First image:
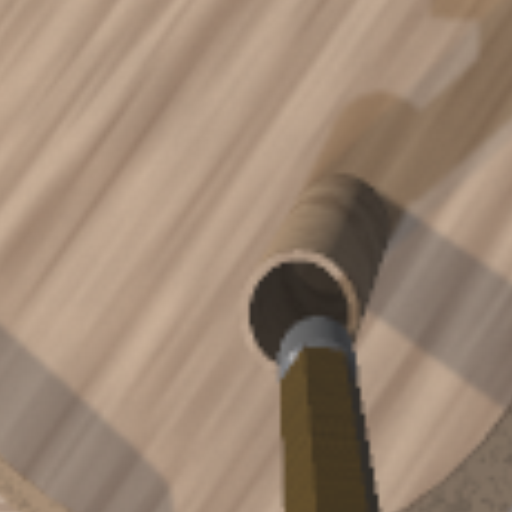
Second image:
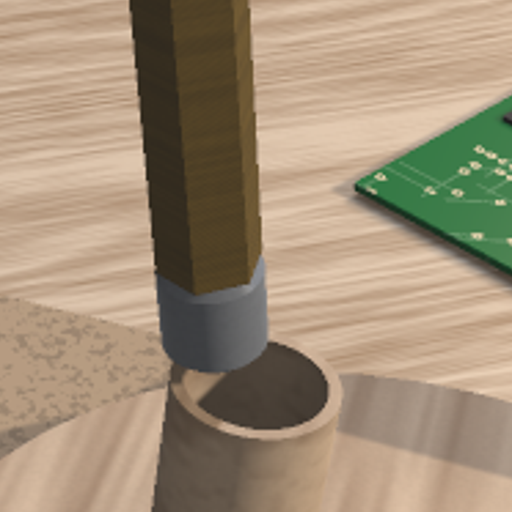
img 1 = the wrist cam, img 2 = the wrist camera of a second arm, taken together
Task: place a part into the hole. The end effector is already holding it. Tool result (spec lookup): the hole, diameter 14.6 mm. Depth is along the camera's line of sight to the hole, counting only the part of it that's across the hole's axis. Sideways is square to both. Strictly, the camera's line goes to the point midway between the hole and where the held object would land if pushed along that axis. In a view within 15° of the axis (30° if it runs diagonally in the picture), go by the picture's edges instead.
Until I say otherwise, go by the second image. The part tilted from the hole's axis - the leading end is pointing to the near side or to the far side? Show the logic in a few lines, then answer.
If it were straight, the part would be seen about 53° from end-on
It's seen about 49° from end-on
Its rear end leans 53 - 49 = 4° to the near side, so its leading end points to the far side
=> far side
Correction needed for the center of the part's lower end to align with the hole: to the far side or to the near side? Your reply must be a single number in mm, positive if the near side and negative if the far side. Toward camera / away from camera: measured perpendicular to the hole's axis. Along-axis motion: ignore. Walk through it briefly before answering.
The second image: leading end at (215, 344), hole at (256, 382)
The first image: leading end at (316, 355), hole at (299, 315)
Let g be the gap along the axis, d the offset away from the second image's camera, and s the offset to the right in the second image
s ≈ -4.6 mm
In the second image it looks 3.1 mm out along the axis: 0.79 g + 0.62 d + 0.01 s = 3.1
In the first image it looks 3.3 mm out along the axis: 0.34 g + 0.94 d - 0.03 s = 3.3
Solving: g = 1.9 mm, d = 2.7 mm
=> 2.7
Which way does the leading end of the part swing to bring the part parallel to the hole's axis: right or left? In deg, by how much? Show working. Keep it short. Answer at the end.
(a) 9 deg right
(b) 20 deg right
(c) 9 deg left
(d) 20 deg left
Leading end at (215, 344)
30 mm back along its center line: (196, 95)
If it were straight, that would be at (253, 85)
The difference has a component of 53.9 px left
At about 11.05 px/mm, that's 53.9 / 11.05 = 4.9 mm
Its rear end leans asin(4.9 / 30) = 9° that way, so its leading end points right
=> c
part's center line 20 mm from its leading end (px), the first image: (322, 414)
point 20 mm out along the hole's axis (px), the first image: (274, 368)
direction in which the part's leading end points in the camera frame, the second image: [0.09, 0.77, 0.63]
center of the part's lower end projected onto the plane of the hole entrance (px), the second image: (213, 359)
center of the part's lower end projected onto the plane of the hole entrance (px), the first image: (318, 350)
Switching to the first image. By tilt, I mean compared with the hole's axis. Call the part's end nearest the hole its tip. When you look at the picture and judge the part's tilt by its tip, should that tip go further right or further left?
The tip should go further right.
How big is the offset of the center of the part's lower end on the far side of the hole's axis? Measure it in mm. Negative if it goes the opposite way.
2.9
